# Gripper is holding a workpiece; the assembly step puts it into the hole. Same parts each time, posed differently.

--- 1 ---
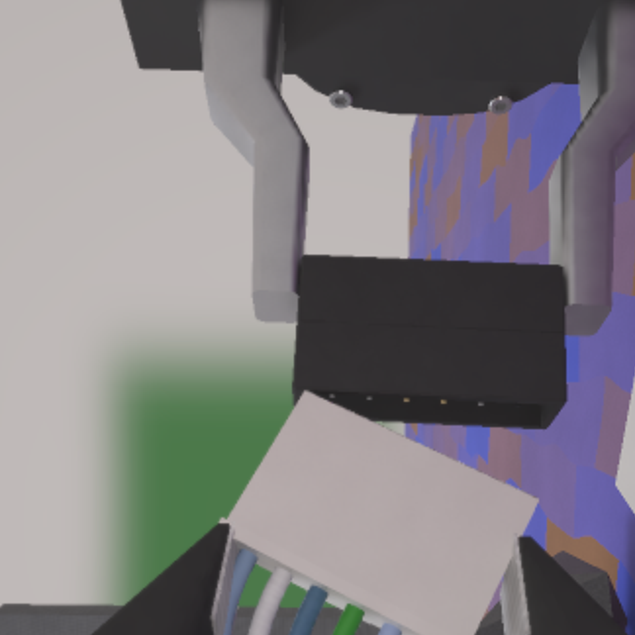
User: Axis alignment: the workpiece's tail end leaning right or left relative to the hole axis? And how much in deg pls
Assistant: Left, 25°
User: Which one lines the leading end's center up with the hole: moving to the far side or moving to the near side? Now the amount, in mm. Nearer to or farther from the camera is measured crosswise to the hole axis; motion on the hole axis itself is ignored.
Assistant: Far side, 3 mm
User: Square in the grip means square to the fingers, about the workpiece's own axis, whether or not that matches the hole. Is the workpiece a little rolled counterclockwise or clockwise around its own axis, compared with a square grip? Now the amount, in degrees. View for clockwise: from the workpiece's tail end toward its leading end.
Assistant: Clockwise, 1°
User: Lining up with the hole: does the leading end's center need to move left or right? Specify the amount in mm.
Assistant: Right, 1 mm

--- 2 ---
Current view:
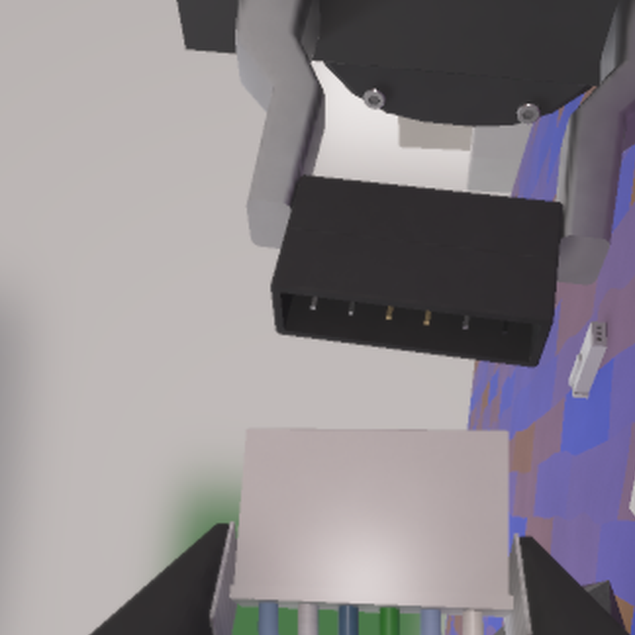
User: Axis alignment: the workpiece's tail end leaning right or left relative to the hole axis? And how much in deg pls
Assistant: Right, 8°
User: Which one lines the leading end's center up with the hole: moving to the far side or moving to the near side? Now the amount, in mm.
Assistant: Near side, 7 mm
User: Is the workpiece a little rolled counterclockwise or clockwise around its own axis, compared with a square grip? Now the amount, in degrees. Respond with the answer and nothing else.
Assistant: Counterclockwise, 4°
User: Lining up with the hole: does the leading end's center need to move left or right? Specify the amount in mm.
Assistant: Right, 2 mm

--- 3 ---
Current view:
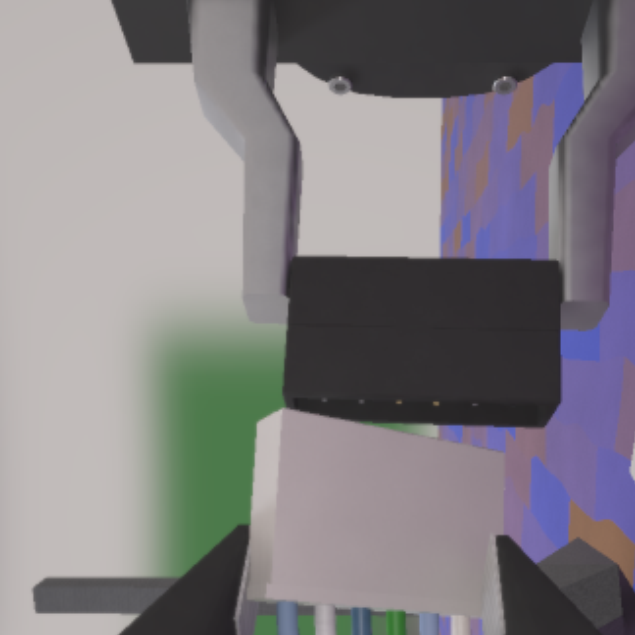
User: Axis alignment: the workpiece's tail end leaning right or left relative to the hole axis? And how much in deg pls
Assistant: 0°
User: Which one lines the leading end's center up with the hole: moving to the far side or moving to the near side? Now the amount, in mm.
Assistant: Far side, 5 mm
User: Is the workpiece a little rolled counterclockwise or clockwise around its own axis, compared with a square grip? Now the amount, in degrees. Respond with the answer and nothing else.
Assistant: Clockwise, 31°
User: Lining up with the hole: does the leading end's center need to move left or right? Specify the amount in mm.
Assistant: Right, 5 mm

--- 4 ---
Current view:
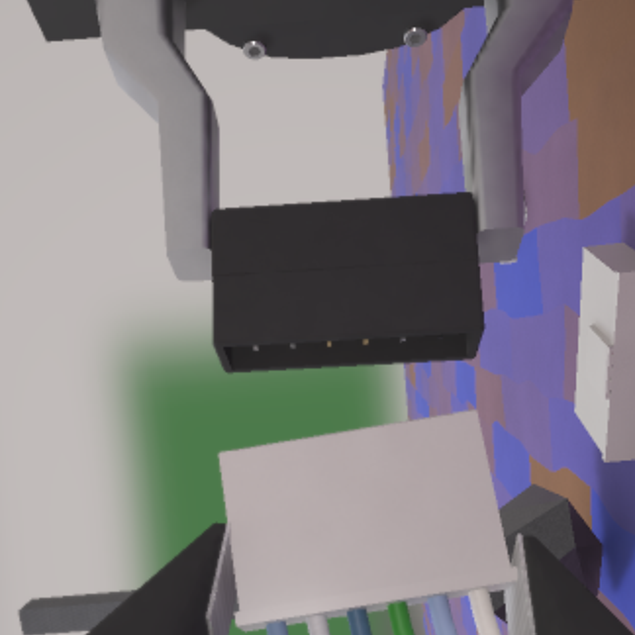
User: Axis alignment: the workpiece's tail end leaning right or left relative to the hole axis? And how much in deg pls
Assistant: Right, 7°
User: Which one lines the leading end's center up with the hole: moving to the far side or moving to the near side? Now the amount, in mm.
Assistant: Far side, 3 mm
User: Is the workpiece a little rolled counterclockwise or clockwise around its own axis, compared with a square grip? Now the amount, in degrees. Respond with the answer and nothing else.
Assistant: 0°
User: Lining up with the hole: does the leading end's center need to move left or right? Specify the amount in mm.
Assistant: Right, 1 mm

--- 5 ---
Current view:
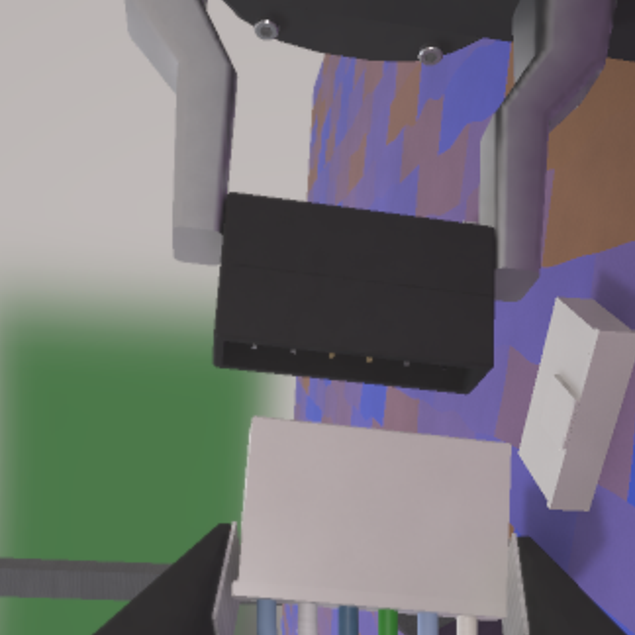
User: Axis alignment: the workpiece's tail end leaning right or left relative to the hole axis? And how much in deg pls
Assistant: Left, 1°
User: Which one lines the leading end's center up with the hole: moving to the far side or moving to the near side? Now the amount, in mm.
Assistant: Near side, 1 mm
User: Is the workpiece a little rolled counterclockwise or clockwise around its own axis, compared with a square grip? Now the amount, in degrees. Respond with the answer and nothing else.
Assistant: Clockwise, 11°
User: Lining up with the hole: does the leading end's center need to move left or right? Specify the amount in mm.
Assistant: Left, 5 mm

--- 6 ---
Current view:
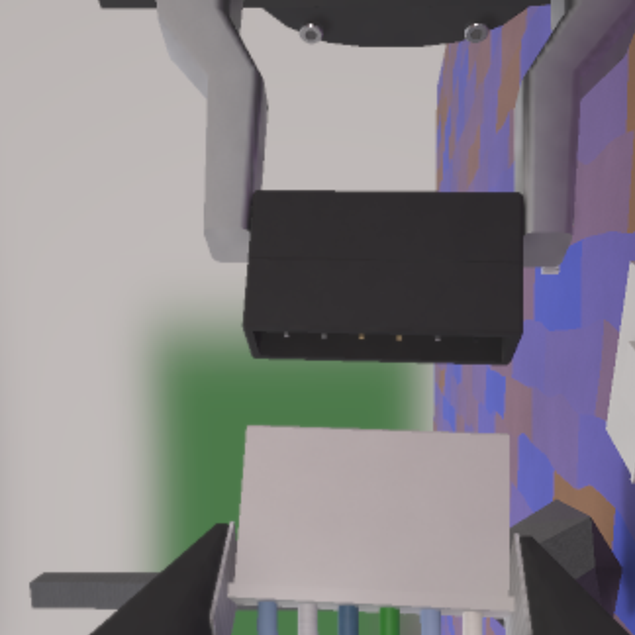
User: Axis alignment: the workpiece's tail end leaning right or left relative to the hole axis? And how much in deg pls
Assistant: 0°
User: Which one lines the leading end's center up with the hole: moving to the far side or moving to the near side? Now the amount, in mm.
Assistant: 0 mm
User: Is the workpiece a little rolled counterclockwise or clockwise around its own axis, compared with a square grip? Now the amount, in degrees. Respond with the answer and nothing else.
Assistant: 0°
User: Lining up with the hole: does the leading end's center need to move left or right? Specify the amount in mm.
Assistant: 0 mm

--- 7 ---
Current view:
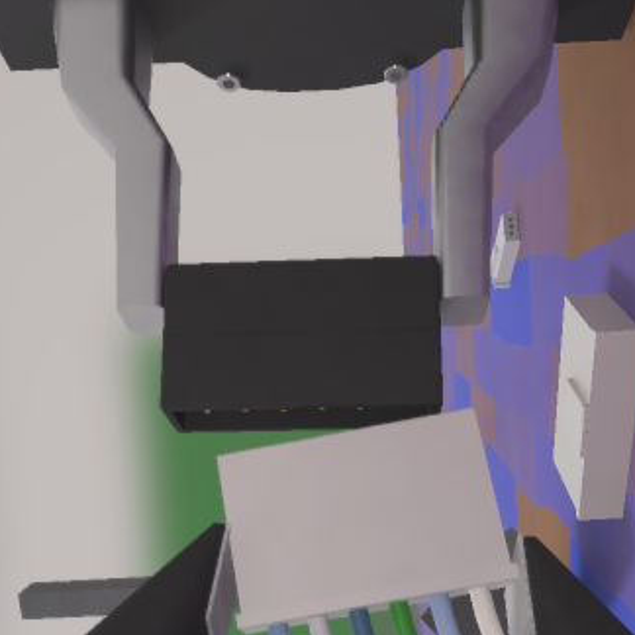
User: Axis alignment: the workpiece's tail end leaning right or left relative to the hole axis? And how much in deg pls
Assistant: Right, 10°
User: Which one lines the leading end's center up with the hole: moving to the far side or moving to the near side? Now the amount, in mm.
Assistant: 0 mm
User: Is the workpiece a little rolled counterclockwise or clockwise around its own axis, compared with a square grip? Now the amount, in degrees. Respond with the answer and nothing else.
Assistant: 0°
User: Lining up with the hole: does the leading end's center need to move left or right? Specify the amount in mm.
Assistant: Left, 7 mm

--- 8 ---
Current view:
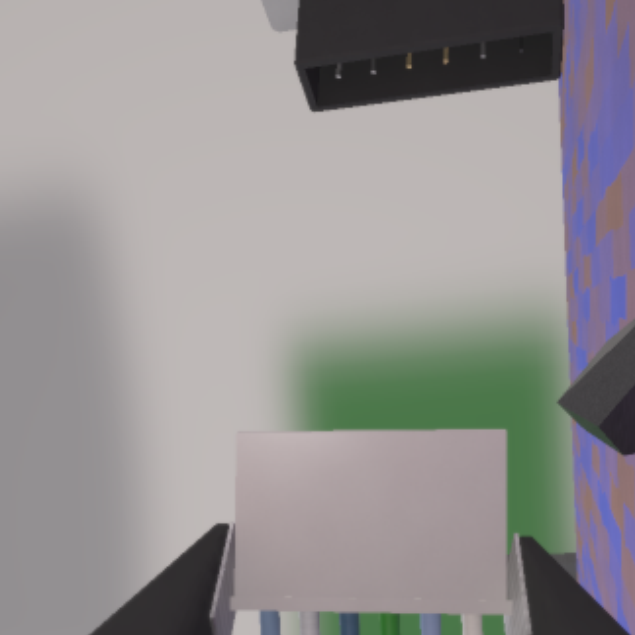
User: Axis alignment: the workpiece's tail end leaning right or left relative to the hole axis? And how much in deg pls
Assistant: Right, 2°
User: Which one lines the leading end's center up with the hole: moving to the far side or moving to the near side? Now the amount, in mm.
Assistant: Near side, 1 mm
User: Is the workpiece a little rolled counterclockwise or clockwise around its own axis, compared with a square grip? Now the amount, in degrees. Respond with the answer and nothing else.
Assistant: Counterclockwise, 2°
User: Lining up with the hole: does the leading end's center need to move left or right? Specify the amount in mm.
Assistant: Right, 7 mm
